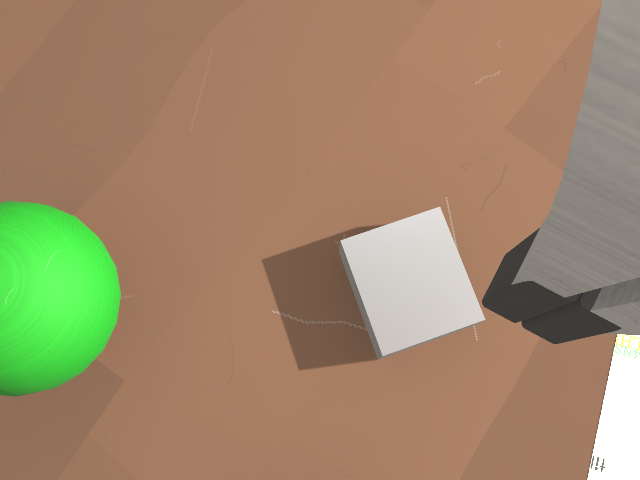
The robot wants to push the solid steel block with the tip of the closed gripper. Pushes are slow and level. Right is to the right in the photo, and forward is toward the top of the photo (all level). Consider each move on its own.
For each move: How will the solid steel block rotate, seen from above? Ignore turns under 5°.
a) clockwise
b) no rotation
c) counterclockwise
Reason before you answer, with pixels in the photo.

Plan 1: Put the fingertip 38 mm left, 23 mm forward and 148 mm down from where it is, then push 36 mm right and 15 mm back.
Center of mass: (408, 284)
Path: (307, 294) to (407, 335)
Looking along the push, its line passes 19 mm right of the center of mass.
Pushing on the right turns it counterclockwise.
Answer: c

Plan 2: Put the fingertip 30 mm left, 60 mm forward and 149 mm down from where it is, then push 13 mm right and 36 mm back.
Center of mass: (408, 284)
Path: (329, 198) to (363, 291)
Looking along the push, its line passes 17 mm right of the center of mass.
Pushing on the right turns it counterclockwise.
Answer: c

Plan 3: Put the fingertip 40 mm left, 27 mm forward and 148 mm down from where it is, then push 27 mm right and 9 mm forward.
Center of mass: (408, 284)
Path: (300, 284) to (373, 259)
Looking along the push, its line passes 13 mm left of the center of mass.
Pushing on the left turns it clockwise.
Answer: a

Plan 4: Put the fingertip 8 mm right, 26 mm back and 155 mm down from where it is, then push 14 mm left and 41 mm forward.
Center of mass: (408, 284)
Path: (434, 433) to (392, 320)
Looking along the push, its line passes 10 mm left of the center of mass.
Pushing on the left turns it clockwise.
Answer: a

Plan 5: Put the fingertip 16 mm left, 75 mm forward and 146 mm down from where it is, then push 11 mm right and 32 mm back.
Center of mass: (408, 284)
Path: (365, 160) to (397, 243)
Looking along the push, its line passes 1 mm left of the center of mass.
That leaves almost no lever to turn it.
Answer: b

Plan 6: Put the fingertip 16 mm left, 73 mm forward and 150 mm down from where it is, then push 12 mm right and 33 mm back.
Center of mass: (408, 284)
Path: (365, 168) to (397, 252)
The line of the push goes through the center of mass.
That leaves almost no lever to turn it.
Answer: b

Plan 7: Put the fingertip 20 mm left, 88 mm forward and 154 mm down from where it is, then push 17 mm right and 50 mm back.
Center of mass: (408, 284)
Path: (352, 135) to (399, 258)
Looking along the push, its line passes 1 mm left of the center of mass.
That leaves almost no lever to turn it.
Answer: b

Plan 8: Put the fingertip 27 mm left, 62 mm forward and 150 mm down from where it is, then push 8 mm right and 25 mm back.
Center of mass: (408, 284)
Path: (335, 193) to (356, 258)
Looking along the push, its line passes 16 mm right of the center of mass.
Pushing on the right turns it counterclockwise.
Answer: c
